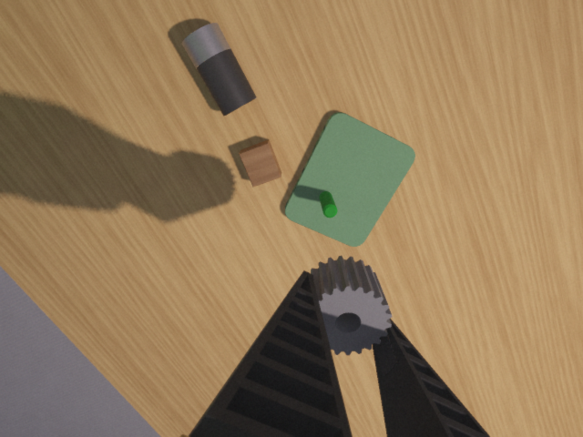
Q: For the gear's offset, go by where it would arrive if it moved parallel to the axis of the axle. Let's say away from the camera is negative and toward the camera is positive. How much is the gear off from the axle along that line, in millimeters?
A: -6.2 mm

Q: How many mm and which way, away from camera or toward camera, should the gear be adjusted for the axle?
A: 6.2 mm toward the camera.

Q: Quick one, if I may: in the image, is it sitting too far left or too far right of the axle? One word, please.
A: left

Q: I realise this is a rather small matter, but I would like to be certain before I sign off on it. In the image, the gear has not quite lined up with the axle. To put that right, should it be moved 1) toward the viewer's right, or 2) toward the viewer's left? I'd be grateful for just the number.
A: 1

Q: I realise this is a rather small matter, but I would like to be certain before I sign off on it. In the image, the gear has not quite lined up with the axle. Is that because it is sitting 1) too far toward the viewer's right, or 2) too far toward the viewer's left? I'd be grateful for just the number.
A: 2
